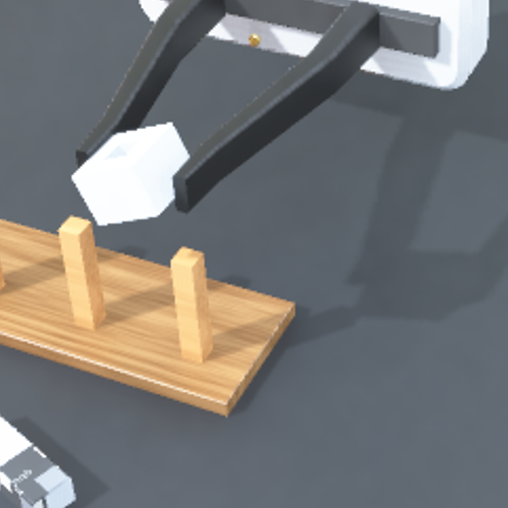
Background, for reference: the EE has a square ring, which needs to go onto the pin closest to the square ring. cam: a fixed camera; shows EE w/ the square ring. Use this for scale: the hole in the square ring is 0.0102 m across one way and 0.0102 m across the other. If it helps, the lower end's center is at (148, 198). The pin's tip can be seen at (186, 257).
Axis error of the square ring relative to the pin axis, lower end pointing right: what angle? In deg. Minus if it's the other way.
20
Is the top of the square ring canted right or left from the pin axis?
Left
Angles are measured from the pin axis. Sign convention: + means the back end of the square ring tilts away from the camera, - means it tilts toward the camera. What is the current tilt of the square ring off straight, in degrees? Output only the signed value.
+16
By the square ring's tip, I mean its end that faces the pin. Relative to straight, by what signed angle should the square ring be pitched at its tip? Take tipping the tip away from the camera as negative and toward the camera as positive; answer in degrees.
-16°
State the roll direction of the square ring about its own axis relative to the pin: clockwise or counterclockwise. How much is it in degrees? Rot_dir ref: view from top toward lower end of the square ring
0°
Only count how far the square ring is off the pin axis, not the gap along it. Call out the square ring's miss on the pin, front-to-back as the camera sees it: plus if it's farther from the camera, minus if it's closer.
-3.0 mm
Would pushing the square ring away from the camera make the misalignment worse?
No
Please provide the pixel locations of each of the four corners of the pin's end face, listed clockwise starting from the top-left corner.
(182, 246), (203, 252), (191, 267), (170, 261)
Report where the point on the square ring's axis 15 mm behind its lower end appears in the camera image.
(127, 160)
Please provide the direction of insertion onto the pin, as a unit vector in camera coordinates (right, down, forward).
[0.01, 0.80, 0.60]
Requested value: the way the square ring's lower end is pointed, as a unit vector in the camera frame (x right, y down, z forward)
[0.40, 0.84, 0.38]
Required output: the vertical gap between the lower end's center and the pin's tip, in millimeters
29.7 mm
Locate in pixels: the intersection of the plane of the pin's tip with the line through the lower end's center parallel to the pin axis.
(157, 266)
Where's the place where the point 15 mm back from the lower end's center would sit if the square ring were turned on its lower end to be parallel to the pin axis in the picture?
(143, 162)
